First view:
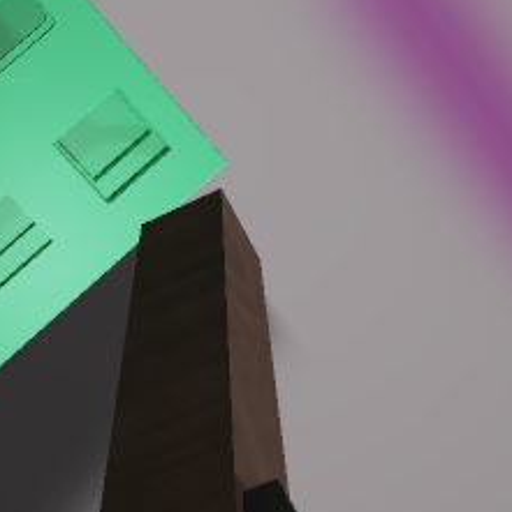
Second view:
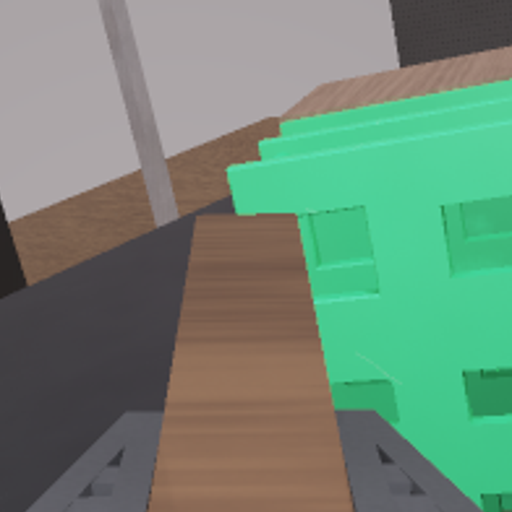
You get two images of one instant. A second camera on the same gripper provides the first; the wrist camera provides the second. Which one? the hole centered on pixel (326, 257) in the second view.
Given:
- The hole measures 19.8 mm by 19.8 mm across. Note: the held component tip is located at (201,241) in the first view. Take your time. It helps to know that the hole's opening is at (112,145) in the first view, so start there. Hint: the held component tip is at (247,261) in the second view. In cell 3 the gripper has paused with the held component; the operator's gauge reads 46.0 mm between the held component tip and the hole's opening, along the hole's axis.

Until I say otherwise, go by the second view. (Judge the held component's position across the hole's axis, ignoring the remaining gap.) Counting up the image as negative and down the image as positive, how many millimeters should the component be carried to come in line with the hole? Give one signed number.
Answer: +15 mm
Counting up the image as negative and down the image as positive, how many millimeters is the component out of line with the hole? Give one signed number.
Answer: -15 mm
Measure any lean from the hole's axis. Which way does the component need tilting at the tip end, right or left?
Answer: Right
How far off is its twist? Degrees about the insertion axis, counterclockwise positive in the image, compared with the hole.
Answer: -12
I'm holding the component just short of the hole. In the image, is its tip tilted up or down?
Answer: Down
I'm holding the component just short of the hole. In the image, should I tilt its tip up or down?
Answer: Up
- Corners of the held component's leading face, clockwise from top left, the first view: (141,224), (221,187), (260,259), (182,293)
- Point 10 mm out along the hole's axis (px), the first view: (119,153)
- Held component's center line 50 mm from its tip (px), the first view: (200,400)
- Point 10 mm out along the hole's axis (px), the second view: (315,273)
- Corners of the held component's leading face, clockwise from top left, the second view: (196,215), (296,212), (295,307), (199,308)
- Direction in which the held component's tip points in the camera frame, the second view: [0.05, -0.41, 0.91]
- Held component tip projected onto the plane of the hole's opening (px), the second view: (309,191)
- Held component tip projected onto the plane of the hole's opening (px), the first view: (155,189)
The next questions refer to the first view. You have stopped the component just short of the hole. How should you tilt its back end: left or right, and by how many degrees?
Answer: Right, 14°
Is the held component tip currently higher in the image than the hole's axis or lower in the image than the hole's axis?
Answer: Lower
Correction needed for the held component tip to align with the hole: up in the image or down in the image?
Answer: Up
